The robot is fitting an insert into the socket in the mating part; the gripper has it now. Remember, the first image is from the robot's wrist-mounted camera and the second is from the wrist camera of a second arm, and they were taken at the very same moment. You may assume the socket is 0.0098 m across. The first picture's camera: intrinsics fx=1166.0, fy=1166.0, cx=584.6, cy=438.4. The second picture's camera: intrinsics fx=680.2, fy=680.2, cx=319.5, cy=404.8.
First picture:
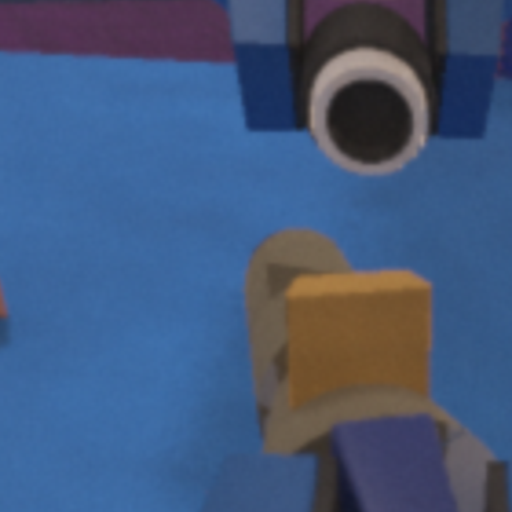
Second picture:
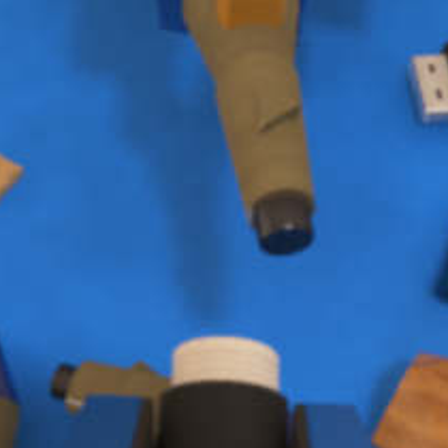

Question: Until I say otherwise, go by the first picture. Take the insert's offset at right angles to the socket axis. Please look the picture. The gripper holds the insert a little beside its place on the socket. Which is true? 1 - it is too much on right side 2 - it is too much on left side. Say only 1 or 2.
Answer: 2
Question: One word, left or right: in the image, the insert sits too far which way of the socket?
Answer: left
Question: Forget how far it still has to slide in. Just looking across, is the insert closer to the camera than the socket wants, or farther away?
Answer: farther away
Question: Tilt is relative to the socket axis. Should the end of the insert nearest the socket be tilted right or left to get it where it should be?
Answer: right
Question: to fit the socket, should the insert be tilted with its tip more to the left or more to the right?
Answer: right
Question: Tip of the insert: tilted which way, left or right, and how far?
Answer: 10° to the left
